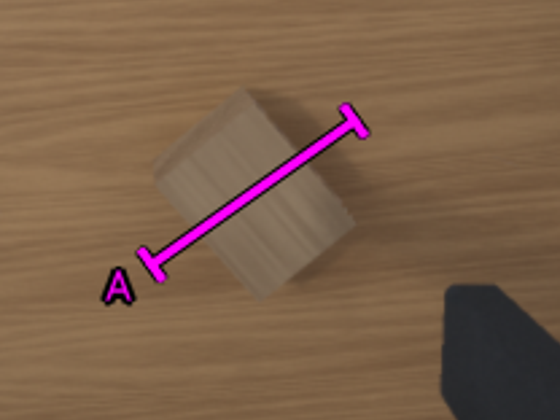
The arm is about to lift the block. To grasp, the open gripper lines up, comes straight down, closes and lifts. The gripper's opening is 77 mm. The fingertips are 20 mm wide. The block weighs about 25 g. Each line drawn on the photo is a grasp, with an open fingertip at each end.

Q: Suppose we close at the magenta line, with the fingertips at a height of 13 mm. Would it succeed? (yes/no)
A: yes
